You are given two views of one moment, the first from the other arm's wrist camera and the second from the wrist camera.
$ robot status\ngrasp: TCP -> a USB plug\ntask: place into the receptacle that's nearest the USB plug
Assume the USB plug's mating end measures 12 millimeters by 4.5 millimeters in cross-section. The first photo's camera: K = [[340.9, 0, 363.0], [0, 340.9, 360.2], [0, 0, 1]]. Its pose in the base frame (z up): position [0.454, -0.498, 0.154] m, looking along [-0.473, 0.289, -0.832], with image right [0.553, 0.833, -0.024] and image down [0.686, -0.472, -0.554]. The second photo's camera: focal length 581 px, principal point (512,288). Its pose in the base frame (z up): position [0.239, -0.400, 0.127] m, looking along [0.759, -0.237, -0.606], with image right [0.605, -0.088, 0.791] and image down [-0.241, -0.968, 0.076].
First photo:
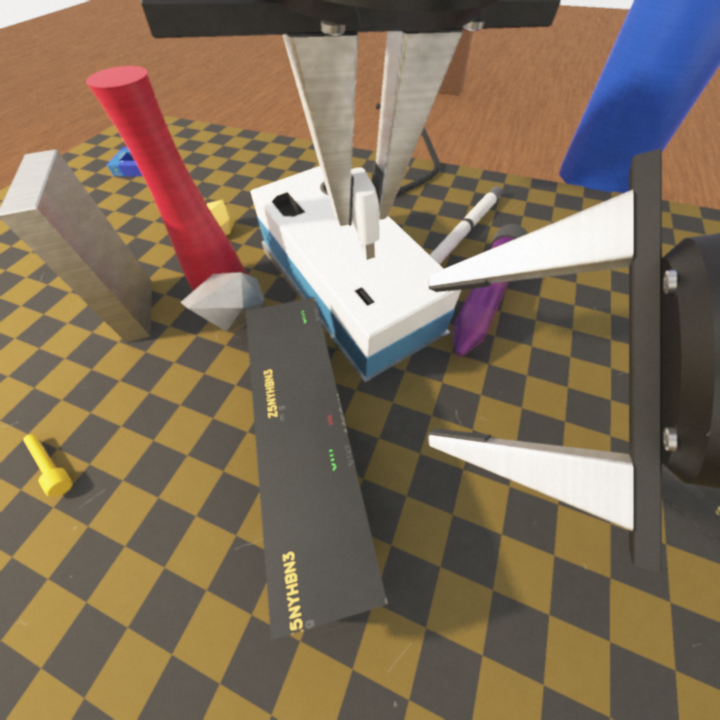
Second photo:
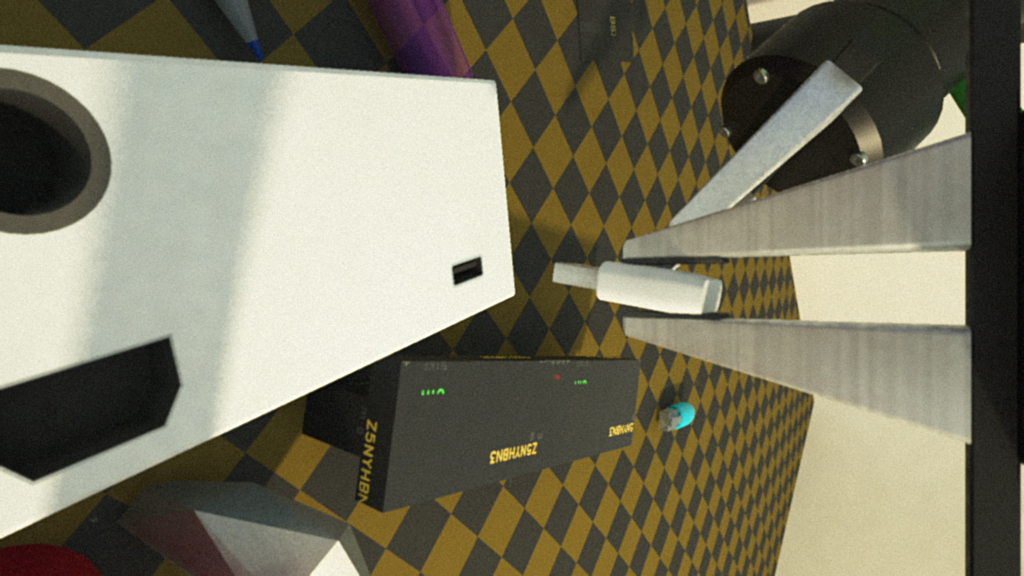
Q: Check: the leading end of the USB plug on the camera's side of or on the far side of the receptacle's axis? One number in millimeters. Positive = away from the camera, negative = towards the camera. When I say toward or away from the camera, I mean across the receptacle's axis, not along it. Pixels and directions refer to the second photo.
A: -1
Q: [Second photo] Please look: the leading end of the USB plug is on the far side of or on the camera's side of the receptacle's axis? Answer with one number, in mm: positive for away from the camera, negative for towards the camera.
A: -1
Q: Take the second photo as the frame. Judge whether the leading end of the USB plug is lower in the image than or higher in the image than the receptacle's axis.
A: Higher
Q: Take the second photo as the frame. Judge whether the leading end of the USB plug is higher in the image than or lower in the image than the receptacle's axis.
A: Higher
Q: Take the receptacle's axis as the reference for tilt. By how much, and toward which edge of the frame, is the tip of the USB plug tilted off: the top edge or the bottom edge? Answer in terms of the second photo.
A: 6° toward the top edge
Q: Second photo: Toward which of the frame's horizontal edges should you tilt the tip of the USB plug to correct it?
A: Toward the bottom edge
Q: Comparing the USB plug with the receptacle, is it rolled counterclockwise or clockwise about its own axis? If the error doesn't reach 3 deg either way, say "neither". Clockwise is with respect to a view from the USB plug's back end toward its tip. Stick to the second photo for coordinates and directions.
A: Clockwise
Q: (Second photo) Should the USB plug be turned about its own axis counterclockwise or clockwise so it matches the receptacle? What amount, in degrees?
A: 14 deg counterclockwise
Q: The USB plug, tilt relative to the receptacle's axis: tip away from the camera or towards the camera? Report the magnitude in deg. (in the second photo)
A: 1 deg towards
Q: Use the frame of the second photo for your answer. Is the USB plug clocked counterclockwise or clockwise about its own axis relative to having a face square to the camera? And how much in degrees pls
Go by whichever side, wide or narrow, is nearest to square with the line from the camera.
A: 3 deg counterclockwise
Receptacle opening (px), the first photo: (364,296)
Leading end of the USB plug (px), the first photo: (366,250)
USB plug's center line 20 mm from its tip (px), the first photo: (363,212)
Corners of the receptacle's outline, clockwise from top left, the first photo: (353,290), (362,286), (375,302), (367,306)
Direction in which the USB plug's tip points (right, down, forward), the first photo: [0.07, 0.45, 0.89]
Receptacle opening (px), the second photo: (467,270)
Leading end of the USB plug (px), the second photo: (565,272)
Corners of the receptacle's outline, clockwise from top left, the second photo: (451,266), (481,255), (483,274), (453,286)
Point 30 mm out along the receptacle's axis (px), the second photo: (569,275)
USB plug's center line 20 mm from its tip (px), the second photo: (648,286)
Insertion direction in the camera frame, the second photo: [-0.84, -0.06, 0.55]
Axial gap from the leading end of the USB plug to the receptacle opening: 29 mm
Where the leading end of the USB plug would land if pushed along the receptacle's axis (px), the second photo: (465,267)
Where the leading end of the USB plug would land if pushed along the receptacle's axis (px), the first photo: (365,294)
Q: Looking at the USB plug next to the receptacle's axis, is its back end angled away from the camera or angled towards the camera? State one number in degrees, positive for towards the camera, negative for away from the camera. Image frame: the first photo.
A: 3
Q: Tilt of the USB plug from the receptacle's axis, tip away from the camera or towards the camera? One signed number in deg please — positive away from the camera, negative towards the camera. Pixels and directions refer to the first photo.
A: 3
